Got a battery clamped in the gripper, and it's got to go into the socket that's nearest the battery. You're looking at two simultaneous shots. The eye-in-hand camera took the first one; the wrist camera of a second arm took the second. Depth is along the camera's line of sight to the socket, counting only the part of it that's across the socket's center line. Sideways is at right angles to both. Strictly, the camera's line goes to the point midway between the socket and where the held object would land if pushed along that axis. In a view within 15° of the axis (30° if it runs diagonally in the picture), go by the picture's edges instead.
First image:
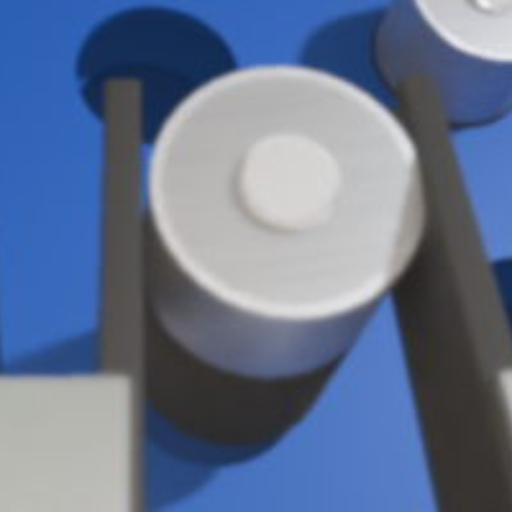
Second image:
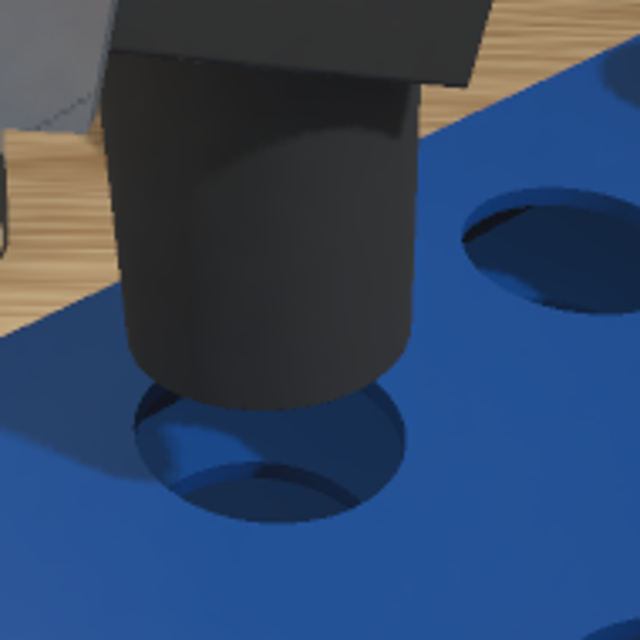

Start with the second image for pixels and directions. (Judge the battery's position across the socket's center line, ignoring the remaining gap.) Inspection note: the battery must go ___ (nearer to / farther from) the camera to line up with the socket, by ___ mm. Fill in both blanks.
Farther from, 1 mm

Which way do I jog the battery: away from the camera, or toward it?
away

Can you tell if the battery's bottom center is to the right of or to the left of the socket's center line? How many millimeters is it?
1 mm left

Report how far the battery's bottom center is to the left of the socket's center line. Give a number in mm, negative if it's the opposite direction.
1

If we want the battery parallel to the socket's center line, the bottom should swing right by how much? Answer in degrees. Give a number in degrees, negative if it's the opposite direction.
-5

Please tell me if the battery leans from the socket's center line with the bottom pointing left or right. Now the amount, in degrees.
5° right

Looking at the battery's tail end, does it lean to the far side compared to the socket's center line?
Yes

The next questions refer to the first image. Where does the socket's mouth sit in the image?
[210, 371]

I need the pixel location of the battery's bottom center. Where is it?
[229, 348]

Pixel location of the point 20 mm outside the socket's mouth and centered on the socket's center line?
[239, 319]

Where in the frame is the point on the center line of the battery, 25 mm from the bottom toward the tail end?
[254, 280]

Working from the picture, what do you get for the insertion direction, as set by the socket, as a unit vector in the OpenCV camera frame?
[-0.13, 0.49, 0.86]

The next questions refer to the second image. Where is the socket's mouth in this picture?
[269, 427]

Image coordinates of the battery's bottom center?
[268, 327]

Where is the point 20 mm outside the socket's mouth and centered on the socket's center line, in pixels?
[282, 257]

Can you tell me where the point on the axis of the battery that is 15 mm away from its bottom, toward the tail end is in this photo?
[262, 181]

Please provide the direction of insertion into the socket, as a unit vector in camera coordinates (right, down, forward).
[-0.02, 0.75, 0.66]

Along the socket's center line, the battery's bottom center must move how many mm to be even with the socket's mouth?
13 mm

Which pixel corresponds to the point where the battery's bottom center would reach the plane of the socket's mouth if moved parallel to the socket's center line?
[261, 432]

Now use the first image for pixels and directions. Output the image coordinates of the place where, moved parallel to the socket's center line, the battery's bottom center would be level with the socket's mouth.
[212, 379]

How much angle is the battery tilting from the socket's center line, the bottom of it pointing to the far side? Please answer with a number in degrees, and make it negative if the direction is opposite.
5

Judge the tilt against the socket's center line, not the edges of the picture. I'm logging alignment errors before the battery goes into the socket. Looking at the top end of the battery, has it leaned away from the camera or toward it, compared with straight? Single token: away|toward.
toward

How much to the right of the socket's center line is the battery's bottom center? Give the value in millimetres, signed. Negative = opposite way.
1
